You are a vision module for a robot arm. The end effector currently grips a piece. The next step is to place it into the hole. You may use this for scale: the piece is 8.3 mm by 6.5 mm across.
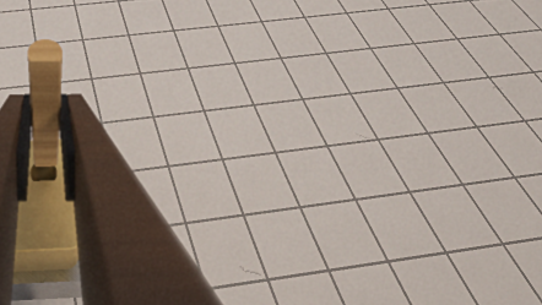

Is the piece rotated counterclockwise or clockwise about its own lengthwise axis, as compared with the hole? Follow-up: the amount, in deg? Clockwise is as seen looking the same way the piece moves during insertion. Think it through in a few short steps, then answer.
Across its tip, its midline runs from (33, 159) to (58, 159)
Matched to the hole, that would run from (33, 160) to (58, 159)
So it's rolled about 2° clockwise
Answer: clockwise, 2°
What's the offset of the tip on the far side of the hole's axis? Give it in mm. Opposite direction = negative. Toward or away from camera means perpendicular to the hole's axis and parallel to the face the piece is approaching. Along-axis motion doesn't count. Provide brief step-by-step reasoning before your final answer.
Tip at (45, 159), hole at (43, 172)
Gap along the axis ≈ 7.2 mm
Pushed straight in, it lands at (45, 168)
Its miss has a component of 4.4 px to the far side
Scale that way ≈ 2.76 px/mm
Offset = 4.4 / 2.76 = 1.6 mm
Answer: +1.6
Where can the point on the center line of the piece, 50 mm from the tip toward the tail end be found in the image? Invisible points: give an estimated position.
(45, 77)
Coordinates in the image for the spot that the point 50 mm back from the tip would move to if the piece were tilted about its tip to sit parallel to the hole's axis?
(47, 76)
